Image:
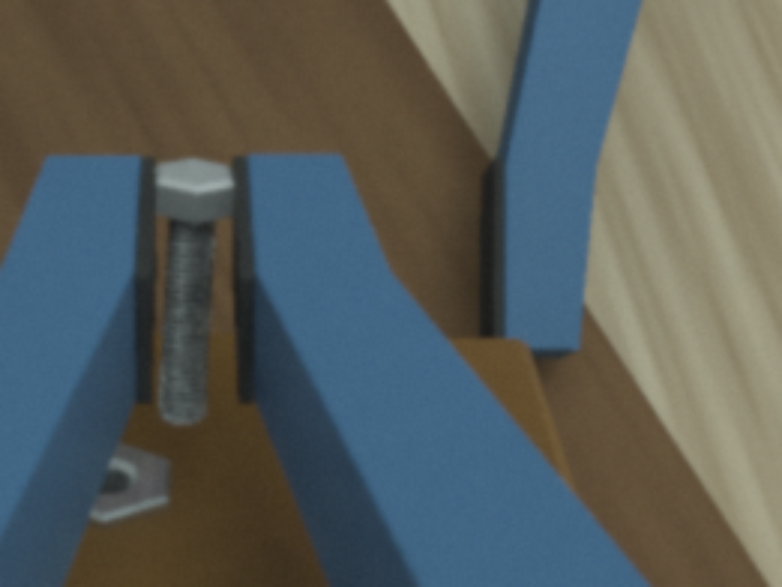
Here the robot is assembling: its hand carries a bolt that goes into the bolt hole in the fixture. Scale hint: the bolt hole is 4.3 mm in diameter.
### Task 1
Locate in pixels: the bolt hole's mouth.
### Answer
(107, 475)

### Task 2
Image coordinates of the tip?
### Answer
(181, 413)

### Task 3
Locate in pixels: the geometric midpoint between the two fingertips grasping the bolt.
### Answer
(194, 215)

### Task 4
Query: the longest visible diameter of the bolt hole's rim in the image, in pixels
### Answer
50 px

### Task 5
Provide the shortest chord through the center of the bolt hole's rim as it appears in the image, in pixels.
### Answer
28 px

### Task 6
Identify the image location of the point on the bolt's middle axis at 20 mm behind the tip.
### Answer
(194, 188)

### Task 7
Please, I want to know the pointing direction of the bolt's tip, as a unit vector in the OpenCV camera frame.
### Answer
[-0.05, 0.95, 0.32]

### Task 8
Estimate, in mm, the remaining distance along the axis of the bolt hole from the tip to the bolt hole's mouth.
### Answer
7.4 mm

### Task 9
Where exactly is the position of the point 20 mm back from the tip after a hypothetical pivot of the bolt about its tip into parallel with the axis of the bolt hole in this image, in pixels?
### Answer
(184, 194)

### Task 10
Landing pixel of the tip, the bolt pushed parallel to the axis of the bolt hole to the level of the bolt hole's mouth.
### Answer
(180, 489)

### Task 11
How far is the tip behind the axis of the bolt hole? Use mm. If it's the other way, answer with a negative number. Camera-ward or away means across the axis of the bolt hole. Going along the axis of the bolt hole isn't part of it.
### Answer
-2.1

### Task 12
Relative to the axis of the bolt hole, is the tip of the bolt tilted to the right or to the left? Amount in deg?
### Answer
Left, 2°

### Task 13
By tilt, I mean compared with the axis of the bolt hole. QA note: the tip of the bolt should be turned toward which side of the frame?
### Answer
Right

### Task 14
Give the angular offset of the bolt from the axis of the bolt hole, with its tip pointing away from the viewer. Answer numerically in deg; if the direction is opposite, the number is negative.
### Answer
-3

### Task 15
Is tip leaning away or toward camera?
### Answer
toward
